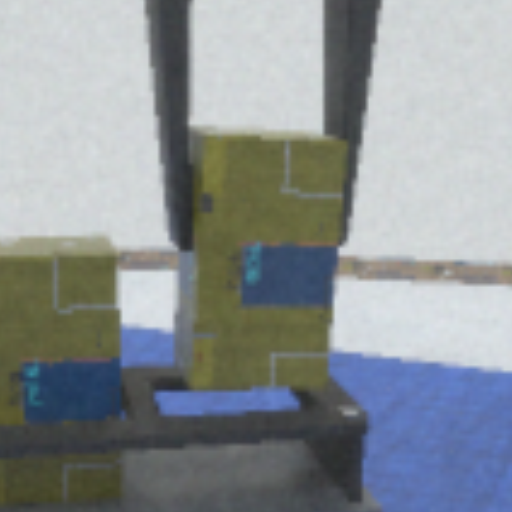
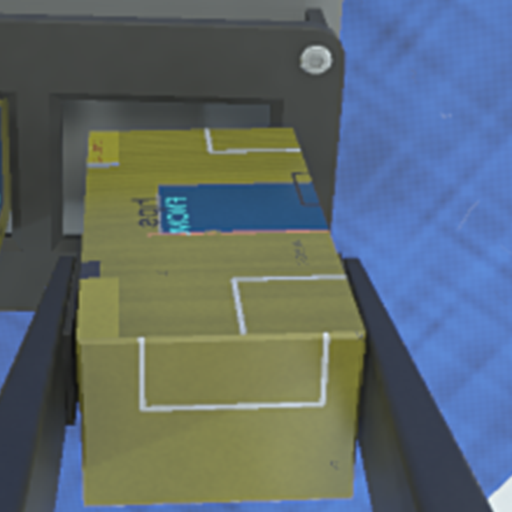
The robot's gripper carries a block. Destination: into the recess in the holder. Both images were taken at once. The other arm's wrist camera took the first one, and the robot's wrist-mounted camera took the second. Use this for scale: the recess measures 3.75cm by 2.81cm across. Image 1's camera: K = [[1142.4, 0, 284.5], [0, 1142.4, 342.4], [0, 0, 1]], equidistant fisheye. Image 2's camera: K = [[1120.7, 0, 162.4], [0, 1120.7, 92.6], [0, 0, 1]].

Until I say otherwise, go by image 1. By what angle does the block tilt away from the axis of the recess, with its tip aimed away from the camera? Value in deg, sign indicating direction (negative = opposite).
-0.6

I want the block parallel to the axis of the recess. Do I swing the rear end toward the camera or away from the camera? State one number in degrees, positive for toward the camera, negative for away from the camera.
0.6

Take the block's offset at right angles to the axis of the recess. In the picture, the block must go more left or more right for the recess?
More left

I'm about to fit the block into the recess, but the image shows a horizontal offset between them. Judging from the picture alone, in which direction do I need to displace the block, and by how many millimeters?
Left, 5 mm.

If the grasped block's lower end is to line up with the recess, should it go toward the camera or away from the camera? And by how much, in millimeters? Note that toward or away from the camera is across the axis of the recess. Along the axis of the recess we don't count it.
0 mm

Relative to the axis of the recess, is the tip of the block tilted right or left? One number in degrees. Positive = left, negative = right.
3.1

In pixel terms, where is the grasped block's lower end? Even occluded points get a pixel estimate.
(247, 375)

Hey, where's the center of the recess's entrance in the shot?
(228, 392)

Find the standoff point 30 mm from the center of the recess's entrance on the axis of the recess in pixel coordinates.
(229, 280)

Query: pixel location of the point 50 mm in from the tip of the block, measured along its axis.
(260, 185)

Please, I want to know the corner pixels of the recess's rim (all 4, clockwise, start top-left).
(150, 380), (285, 373), (312, 404), (165, 413)

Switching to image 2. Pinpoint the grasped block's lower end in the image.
(190, 194)

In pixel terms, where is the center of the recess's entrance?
(164, 177)

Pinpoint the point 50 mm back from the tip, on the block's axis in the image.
(212, 361)

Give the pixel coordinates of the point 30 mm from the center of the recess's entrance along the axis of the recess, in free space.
(160, 262)

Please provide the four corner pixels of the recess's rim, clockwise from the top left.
(60, 103), (272, 109), (263, 248), (62, 243)

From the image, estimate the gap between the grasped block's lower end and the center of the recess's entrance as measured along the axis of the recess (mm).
5 mm

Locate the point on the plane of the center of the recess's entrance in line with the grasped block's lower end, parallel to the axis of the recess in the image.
(190, 183)

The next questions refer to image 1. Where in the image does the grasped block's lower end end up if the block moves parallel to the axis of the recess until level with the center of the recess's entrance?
(247, 392)
